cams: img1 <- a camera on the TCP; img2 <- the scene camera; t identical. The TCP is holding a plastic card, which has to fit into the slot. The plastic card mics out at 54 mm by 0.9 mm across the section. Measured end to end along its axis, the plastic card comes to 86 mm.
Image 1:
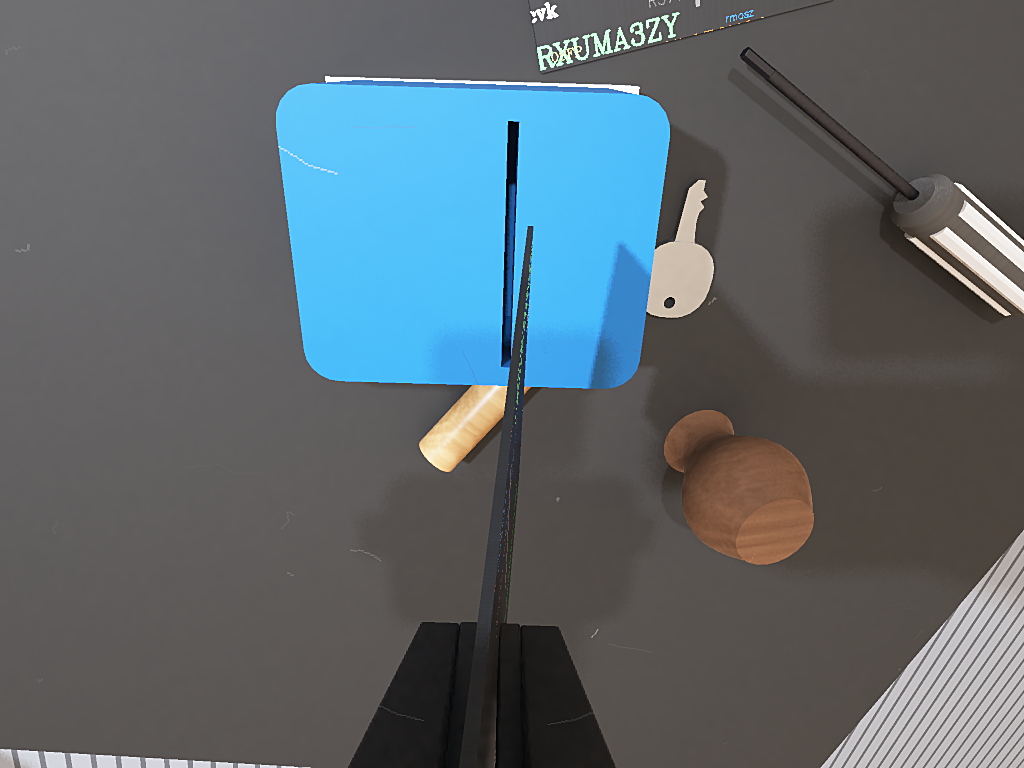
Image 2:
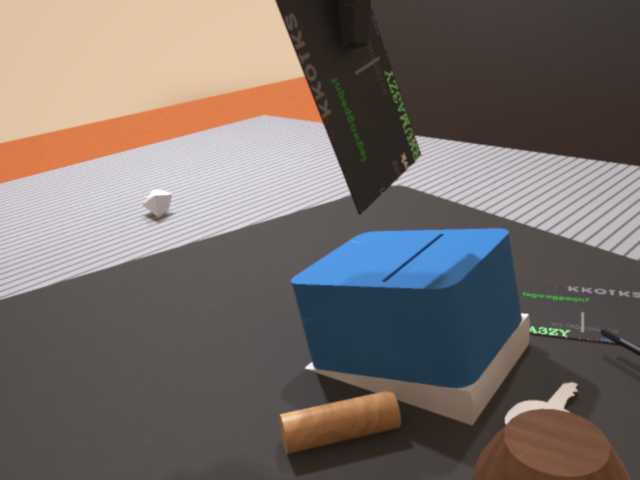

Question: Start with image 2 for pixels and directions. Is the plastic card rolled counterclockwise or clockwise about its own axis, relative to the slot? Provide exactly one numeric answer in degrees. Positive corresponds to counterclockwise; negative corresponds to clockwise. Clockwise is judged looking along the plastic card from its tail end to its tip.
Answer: 0
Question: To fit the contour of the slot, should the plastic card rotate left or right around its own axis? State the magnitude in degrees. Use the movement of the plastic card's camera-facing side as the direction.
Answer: 0°
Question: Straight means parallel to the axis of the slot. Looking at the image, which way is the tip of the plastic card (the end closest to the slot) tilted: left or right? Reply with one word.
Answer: right
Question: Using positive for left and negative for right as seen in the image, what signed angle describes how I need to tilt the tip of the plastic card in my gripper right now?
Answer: 8°
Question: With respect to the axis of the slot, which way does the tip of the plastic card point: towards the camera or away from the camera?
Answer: away
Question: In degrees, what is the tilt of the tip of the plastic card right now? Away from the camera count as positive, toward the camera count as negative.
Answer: +6°
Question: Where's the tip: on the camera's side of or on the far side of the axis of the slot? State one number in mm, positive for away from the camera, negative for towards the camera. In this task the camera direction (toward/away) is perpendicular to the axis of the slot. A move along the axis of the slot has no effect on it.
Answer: -10.7
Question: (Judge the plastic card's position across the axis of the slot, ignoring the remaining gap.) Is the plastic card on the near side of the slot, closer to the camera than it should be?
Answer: Yes
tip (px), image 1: [522, 369]
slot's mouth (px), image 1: [509, 255]
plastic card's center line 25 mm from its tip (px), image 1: [513, 467]
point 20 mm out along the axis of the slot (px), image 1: [508, 283]
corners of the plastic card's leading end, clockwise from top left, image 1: [527, 233], [533, 234], [519, 473], [514, 472]
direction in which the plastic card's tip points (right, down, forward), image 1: [0.08, -0.57, 0.82]
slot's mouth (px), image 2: [415, 256]
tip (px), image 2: [392, 183]
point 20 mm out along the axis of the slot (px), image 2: [406, 212]
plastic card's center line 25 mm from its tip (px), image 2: [371, 125]
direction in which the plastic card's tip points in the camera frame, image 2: [0.36, 0.87, 0.35]
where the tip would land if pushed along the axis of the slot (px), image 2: [409, 265]
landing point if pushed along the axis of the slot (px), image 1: [520, 301]
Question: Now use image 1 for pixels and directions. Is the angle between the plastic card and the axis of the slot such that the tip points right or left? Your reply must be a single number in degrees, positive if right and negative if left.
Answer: 4
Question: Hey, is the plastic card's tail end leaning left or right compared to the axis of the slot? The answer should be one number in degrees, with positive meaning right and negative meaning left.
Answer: -4
